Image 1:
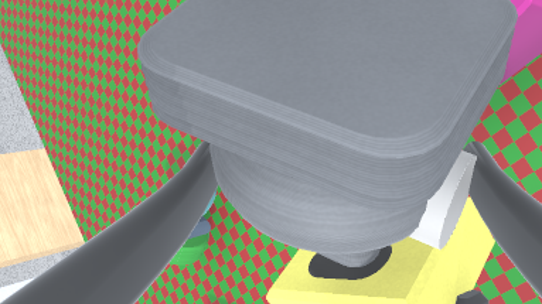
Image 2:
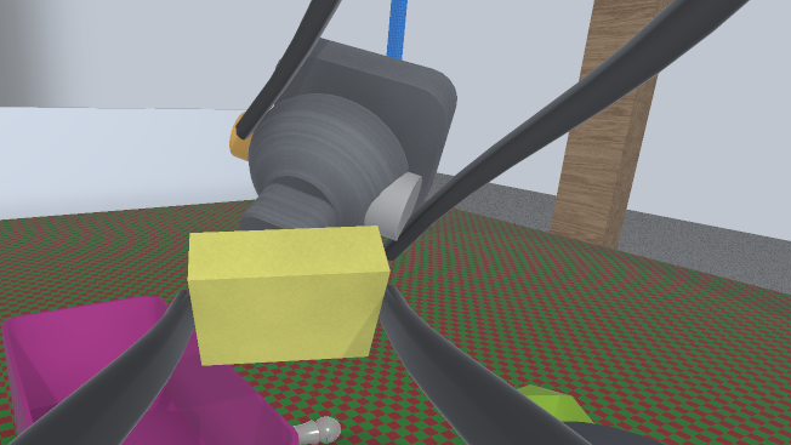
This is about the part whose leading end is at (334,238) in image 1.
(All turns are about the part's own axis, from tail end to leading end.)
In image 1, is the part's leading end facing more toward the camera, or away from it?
Away
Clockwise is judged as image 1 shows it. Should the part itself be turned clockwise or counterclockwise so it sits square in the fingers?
Counterclockwise
